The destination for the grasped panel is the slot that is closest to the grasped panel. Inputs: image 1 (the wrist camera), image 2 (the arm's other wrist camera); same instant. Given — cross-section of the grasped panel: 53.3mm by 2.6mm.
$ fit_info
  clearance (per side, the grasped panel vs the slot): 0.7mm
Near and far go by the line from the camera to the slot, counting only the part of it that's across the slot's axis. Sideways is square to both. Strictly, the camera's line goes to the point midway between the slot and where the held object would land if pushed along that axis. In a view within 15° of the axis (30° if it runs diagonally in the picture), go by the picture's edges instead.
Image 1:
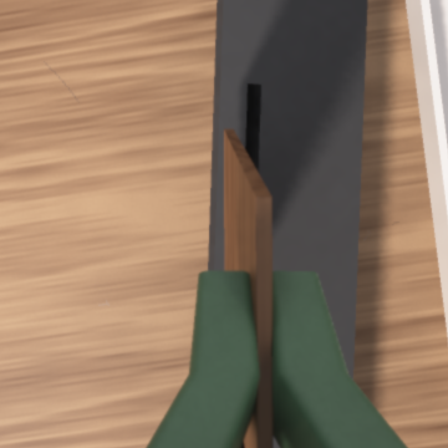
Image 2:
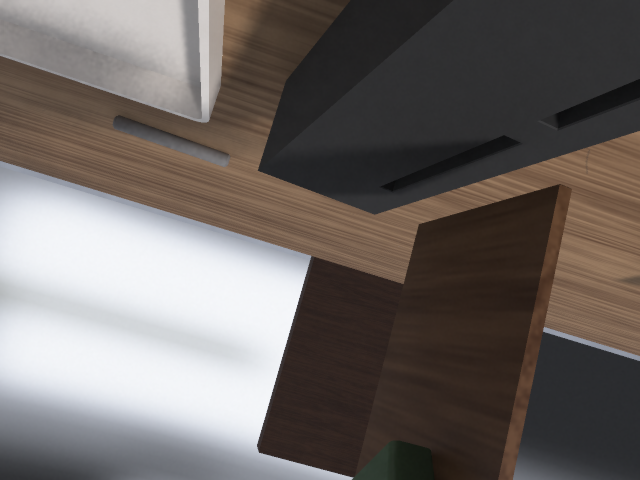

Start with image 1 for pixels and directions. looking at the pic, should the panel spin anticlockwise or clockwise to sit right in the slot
clockwise
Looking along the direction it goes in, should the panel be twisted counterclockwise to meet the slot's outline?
No.
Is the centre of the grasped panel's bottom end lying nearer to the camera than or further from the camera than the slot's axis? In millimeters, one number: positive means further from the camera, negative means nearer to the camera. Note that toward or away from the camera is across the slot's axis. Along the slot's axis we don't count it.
7.6
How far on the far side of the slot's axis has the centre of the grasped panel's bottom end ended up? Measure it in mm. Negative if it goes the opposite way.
7.6
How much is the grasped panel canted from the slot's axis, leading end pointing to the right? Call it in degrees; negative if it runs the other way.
0
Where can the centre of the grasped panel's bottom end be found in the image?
(229, 225)
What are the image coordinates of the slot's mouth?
(251, 179)
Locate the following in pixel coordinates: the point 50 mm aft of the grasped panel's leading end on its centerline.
(249, 302)
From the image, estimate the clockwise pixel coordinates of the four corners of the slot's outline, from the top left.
(247, 84), (261, 84), (254, 273), (241, 273)
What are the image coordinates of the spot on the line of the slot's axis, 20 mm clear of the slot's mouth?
(260, 197)
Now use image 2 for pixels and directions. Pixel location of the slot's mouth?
(437, 169)
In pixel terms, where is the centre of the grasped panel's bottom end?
(480, 209)
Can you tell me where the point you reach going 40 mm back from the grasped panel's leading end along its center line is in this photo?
(437, 393)
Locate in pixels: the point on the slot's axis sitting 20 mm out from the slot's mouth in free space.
(417, 250)
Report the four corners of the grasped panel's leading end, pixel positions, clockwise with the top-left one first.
(418, 223), (560, 183), (572, 188), (427, 226)
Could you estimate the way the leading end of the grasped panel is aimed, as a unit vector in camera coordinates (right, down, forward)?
[0.27, -0.94, 0.19]
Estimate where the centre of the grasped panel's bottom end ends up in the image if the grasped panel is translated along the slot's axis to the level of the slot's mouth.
(489, 170)
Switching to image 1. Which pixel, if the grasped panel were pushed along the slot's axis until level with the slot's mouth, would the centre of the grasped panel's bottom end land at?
(226, 216)
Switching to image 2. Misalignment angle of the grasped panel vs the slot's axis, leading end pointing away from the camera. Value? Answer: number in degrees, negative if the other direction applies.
0
